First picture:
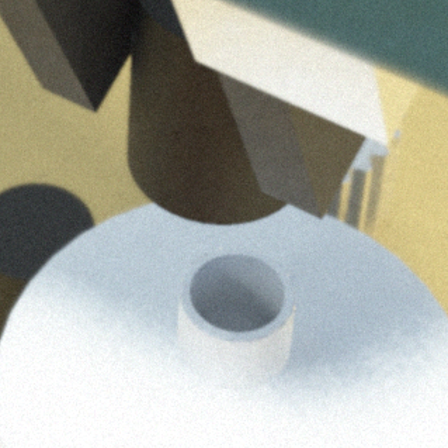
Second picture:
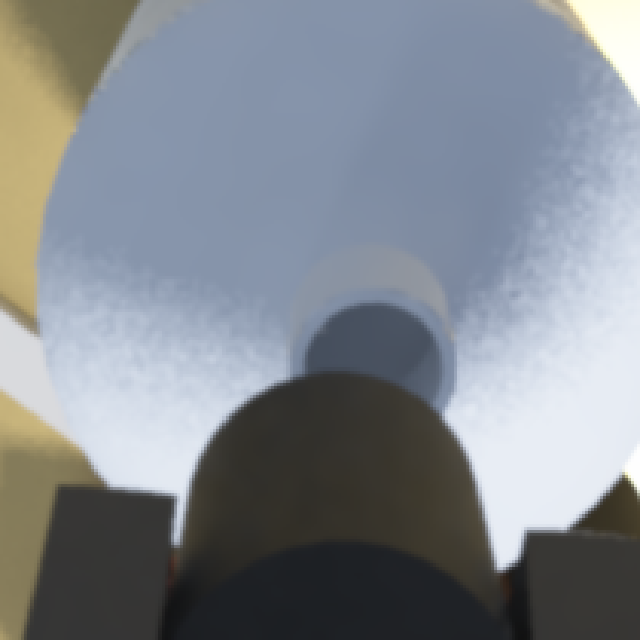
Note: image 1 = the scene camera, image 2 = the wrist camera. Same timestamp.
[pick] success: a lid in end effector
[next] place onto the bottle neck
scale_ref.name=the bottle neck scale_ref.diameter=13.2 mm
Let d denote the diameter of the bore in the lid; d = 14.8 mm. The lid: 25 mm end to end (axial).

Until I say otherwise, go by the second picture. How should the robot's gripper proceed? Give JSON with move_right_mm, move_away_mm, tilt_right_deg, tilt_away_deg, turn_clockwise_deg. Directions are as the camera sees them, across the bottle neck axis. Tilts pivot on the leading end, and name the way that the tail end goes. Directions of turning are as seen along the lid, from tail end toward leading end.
{"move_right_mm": 3.2, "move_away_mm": 0.0, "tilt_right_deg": 0, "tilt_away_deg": 4, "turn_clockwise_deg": 0}
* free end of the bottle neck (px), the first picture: (237, 292)
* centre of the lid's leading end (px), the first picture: (217, 158)
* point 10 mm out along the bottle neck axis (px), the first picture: (241, 239)
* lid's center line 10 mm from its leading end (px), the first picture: (223, 91)
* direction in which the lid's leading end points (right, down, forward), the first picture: [0.01, 0.73, 0.68]
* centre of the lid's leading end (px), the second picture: (333, 517)
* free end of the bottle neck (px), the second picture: (372, 370)
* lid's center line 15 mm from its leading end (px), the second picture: (336, 632)
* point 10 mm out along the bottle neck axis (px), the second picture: (377, 428)
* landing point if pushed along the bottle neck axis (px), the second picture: (331, 373)
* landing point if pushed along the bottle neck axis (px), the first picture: (210, 283)
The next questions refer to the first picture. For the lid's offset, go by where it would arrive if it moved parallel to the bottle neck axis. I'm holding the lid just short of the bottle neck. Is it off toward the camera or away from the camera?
It's off away from the camera.
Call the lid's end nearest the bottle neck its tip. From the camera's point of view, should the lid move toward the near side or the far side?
Toward the near side.
